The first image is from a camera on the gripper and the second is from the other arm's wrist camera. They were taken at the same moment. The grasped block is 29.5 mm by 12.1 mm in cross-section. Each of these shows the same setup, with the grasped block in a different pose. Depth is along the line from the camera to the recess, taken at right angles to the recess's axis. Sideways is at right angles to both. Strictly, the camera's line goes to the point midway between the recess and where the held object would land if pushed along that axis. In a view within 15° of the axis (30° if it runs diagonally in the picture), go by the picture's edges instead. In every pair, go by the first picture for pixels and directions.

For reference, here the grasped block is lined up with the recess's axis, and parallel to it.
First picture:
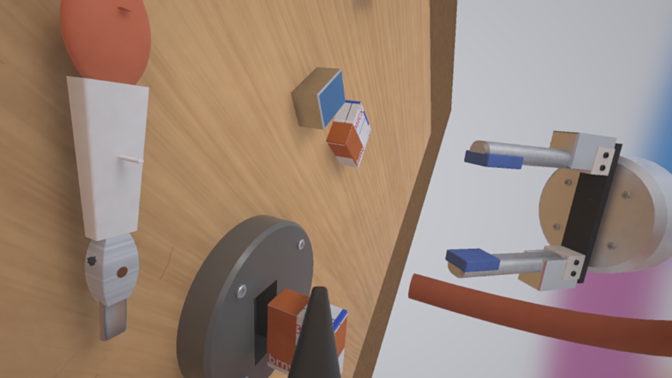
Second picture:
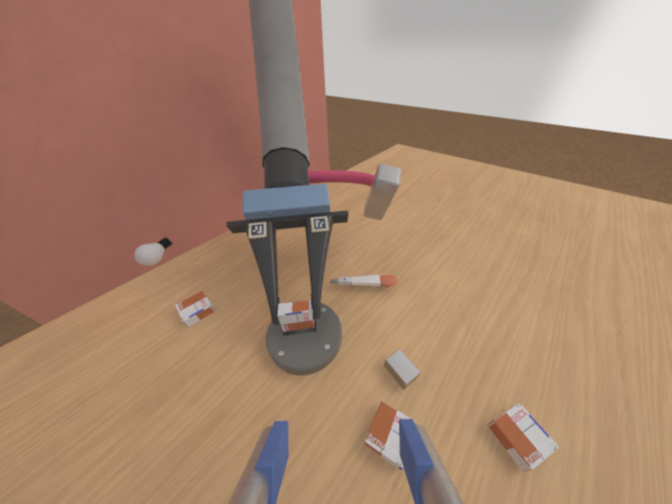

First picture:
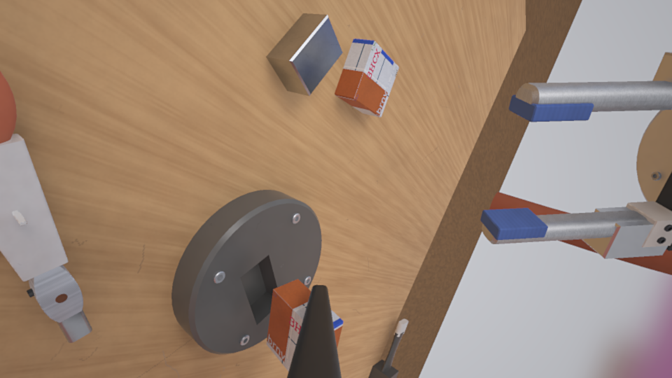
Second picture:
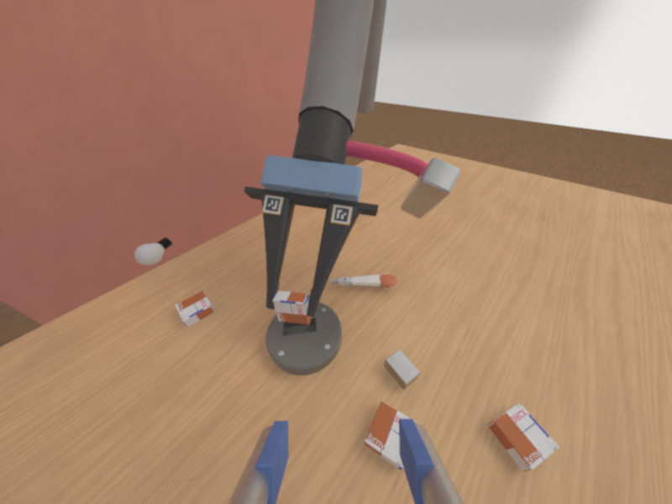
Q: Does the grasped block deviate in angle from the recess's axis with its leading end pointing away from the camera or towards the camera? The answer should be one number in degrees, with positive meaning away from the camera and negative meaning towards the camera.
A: 3

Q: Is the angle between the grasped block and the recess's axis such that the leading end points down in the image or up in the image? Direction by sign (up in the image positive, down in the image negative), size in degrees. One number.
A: 8

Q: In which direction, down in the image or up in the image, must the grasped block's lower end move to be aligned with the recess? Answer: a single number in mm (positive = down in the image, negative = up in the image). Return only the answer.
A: -2.0

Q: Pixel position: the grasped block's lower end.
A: x=281, y=311

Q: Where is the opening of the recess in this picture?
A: x=262, y=291

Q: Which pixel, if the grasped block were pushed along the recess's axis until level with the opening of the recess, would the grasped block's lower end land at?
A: x=260, y=295
